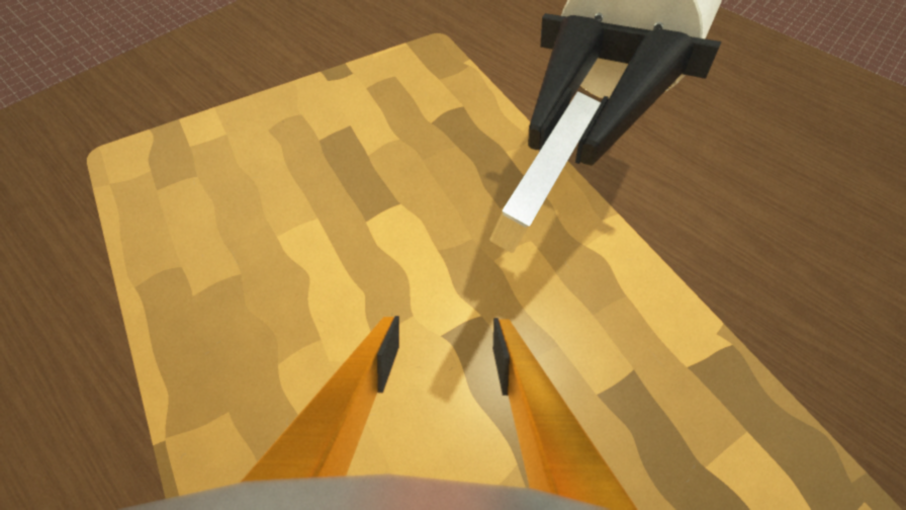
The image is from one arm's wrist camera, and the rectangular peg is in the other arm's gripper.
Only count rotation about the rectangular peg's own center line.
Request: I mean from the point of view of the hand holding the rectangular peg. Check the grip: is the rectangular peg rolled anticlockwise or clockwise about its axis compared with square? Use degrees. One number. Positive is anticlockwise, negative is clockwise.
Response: 16
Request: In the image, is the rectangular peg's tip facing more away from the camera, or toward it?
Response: toward
